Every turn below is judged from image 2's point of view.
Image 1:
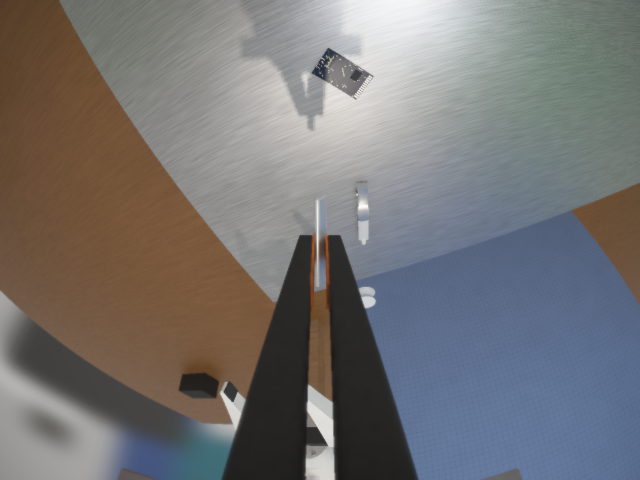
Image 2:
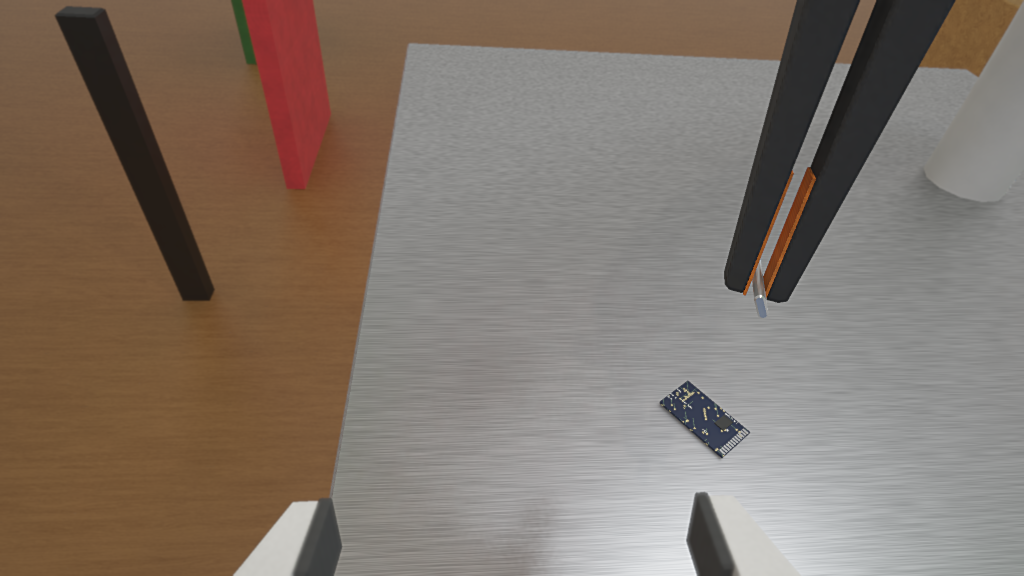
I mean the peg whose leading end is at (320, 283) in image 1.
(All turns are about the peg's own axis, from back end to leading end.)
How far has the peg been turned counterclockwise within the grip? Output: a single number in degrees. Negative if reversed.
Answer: 30

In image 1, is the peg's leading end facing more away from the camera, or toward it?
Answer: away

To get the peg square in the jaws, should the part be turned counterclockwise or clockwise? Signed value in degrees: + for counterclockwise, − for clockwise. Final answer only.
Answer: -30
